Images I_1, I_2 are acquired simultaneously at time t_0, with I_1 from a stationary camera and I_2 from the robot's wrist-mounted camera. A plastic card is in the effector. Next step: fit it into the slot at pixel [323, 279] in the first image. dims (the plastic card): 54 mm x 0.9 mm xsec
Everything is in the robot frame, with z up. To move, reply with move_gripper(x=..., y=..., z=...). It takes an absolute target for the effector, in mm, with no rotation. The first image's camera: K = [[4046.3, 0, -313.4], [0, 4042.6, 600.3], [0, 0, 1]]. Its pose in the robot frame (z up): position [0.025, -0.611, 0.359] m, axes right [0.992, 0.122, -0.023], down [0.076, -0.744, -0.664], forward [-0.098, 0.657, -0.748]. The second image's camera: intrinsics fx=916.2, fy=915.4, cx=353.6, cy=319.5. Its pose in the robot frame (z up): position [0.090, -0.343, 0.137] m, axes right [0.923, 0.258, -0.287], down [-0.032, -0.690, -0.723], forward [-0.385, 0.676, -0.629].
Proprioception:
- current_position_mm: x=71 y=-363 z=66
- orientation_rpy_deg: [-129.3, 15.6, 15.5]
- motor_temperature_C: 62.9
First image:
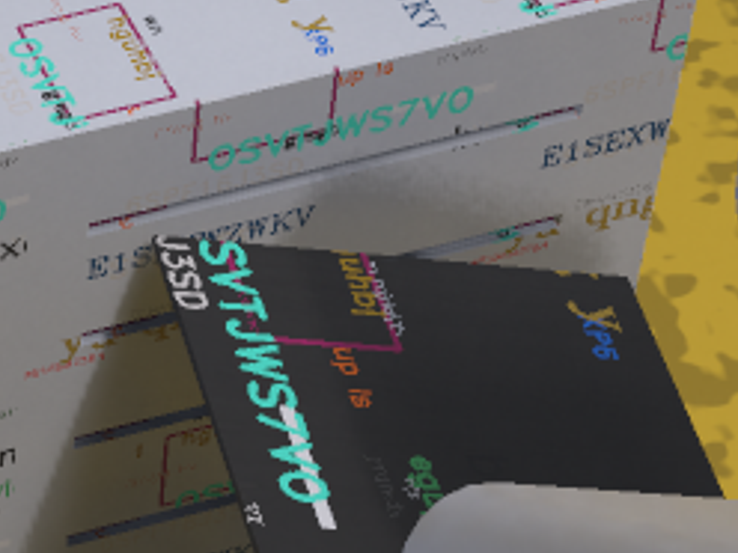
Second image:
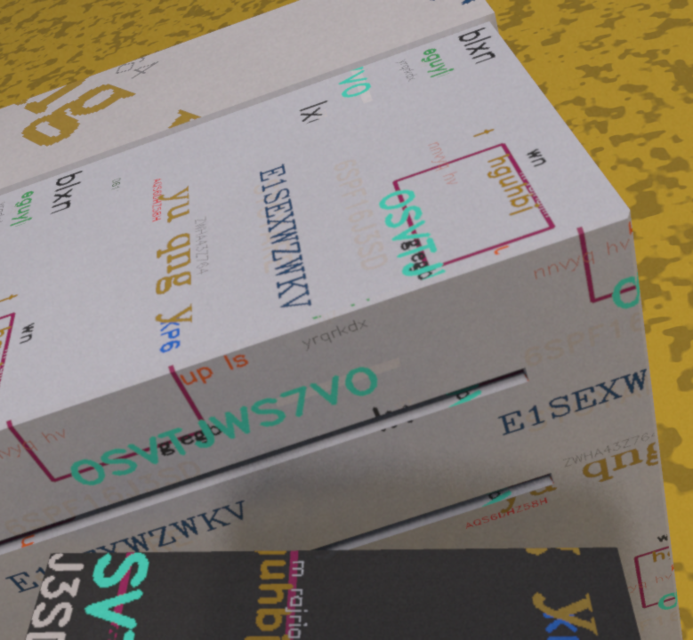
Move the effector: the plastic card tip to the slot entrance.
move_gripper(x=64, y=-360, z=60)

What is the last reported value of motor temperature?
62.9 C
